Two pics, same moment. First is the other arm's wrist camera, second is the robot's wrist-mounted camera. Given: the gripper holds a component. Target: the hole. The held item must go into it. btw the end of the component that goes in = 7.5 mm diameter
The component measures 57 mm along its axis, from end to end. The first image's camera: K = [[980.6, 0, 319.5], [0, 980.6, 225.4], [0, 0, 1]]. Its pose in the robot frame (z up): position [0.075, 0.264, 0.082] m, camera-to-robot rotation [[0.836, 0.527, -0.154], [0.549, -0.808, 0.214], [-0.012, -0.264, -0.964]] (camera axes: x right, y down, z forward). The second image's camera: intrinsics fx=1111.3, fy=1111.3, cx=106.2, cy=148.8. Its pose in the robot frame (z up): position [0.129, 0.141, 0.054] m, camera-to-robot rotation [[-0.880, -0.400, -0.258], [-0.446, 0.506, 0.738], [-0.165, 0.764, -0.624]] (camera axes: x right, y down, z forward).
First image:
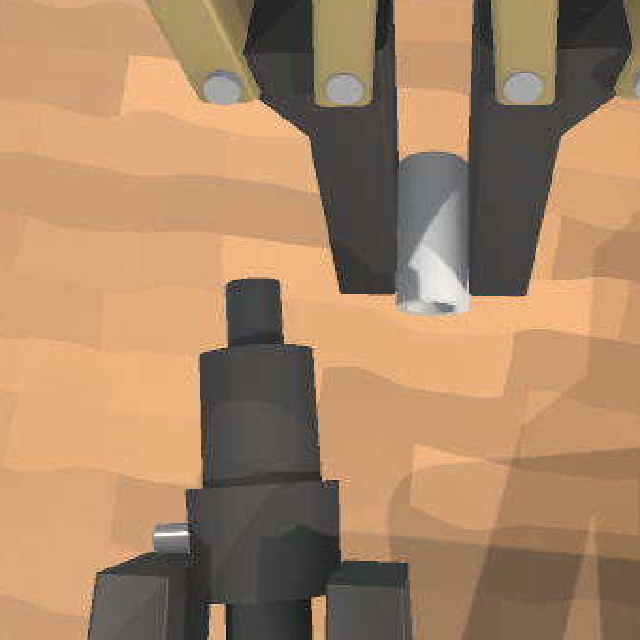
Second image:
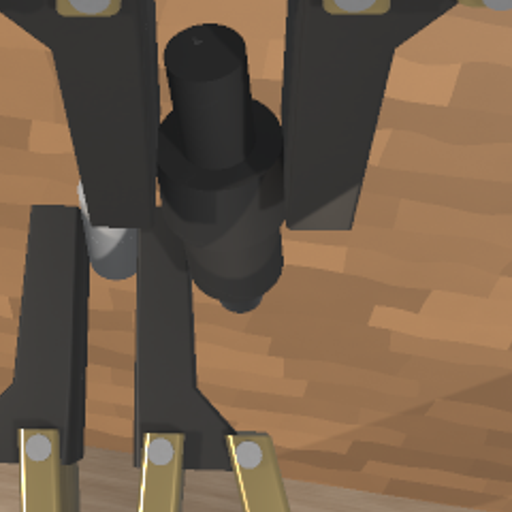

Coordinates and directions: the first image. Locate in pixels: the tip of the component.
(252, 283)
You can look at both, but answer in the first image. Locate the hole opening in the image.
(432, 308)
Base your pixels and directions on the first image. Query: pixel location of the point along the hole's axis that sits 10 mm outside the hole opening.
(431, 372)
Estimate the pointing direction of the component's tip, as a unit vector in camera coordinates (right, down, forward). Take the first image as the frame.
[-0.06, -0.96, 0.26]
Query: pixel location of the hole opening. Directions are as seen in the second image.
(108, 188)
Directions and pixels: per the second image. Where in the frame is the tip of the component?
(240, 295)
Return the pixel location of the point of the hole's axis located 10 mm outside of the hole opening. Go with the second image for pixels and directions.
(103, 155)
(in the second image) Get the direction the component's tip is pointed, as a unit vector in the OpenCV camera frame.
[0.17, 0.65, 0.74]
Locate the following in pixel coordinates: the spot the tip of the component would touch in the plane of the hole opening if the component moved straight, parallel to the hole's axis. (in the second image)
(240, 302)
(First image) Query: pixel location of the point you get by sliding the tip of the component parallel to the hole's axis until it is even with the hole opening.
(254, 265)
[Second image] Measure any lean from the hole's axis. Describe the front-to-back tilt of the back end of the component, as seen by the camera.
Leaning away from the camera
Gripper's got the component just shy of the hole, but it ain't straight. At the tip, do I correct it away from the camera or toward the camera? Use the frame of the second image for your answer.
Away
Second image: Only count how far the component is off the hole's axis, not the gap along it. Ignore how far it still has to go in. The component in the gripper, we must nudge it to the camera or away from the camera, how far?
Away from the camera, 25 mm.
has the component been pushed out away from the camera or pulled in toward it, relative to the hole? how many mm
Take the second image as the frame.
pulled in toward the camera, 25 mm
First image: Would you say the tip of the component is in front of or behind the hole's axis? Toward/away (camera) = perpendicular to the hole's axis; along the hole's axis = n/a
in front
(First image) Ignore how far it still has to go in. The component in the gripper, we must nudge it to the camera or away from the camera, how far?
Away from the camera, 21 mm.
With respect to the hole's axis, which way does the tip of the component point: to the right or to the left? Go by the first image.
left
